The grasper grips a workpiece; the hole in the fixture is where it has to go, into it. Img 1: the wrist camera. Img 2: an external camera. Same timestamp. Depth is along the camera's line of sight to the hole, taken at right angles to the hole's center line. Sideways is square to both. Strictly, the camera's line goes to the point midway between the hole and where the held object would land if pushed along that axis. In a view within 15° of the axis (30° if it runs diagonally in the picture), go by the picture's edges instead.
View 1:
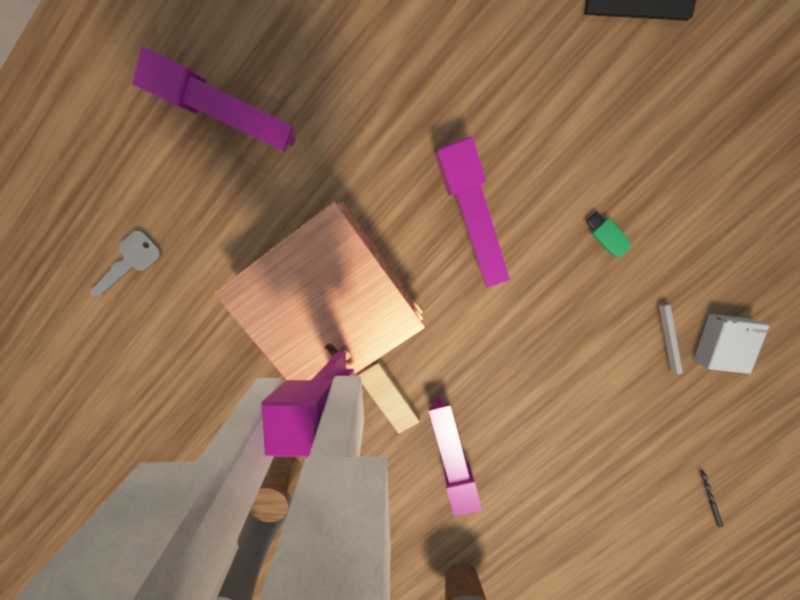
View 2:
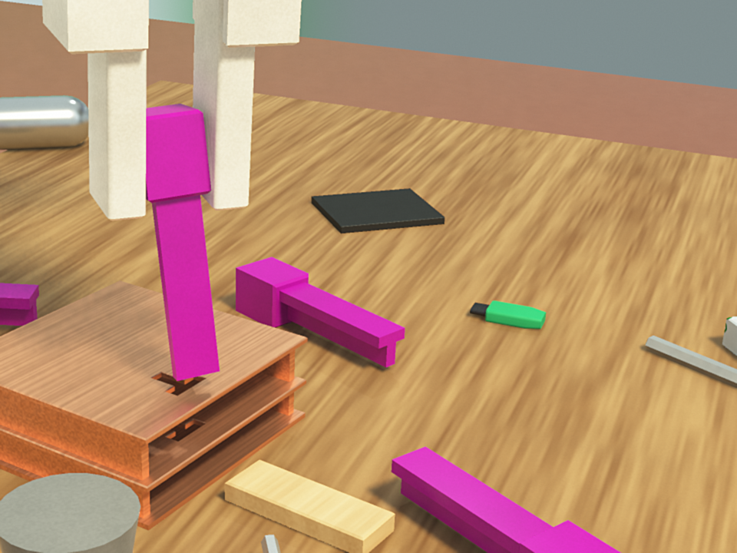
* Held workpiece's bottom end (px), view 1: (341,364)
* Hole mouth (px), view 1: (334,354)
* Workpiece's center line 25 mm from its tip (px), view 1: (330,378)
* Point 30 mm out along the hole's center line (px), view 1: (323,379)
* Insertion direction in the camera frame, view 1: [0.01, -0.24, 0.97]
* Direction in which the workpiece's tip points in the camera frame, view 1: [0.07, -0.09, 0.99]
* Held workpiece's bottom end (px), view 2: (191,369)
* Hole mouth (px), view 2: (173,380)
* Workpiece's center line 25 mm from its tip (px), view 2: (182,291)
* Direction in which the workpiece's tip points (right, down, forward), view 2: [0.07, 0.96, 0.28]
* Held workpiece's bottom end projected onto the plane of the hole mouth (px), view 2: (192,383)
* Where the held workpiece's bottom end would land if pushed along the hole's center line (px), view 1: (343,360)
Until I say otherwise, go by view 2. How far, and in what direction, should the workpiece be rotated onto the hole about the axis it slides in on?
34 degrees counterclockwise
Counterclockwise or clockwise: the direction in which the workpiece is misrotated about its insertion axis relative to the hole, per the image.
clockwise
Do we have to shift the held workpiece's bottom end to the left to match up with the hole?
Yes
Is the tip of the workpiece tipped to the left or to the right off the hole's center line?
Right
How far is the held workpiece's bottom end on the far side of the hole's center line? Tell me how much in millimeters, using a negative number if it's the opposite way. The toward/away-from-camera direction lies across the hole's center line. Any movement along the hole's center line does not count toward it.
-2.3
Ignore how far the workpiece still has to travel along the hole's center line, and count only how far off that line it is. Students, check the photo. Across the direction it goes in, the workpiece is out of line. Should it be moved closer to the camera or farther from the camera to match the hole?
Farther
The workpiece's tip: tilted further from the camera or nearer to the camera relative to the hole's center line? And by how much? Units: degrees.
8° nearer
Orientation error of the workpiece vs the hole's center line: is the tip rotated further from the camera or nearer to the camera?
Nearer
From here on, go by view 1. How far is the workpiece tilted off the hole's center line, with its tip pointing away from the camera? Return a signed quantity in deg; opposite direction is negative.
7
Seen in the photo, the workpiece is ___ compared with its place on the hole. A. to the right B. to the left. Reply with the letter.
A
